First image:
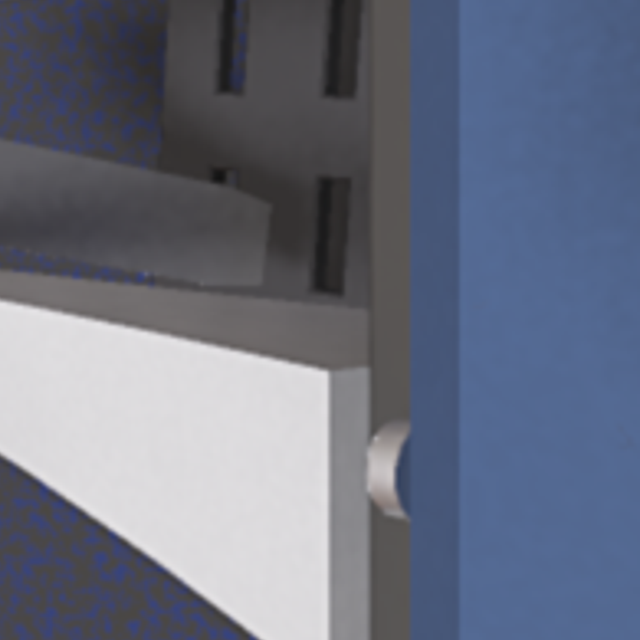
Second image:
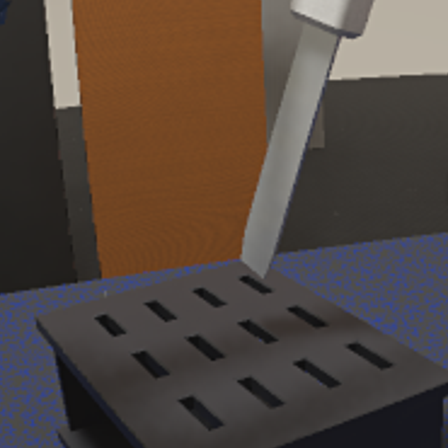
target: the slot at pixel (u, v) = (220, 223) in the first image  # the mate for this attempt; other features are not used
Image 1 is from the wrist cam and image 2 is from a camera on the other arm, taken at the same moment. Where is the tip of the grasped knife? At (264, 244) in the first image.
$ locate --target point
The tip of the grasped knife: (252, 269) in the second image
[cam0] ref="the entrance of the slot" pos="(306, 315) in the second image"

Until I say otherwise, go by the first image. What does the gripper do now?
Tilt the grasped knife's back end 13 degrees toward the bottom of the picture and 13 degrees nearer to the camera, pivoting on its tip. Twist it 3 degrees clockwise, as seen from its back end. Move the grasped knife 4 mm toward the top of the picture and 16 mm further from the camera. Then push it straight in.

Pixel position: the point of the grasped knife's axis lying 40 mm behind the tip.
(38, 200)

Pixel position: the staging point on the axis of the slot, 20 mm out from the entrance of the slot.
(149, 228)

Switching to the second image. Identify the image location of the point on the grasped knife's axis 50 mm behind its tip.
(303, 93)

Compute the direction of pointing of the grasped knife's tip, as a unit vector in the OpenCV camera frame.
[-0.29, 0.86, 0.42]

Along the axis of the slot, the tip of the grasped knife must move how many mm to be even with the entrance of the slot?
18 mm

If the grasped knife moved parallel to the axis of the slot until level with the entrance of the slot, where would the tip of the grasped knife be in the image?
(256, 329)

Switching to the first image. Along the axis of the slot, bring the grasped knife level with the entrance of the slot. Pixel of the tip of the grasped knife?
(329, 238)
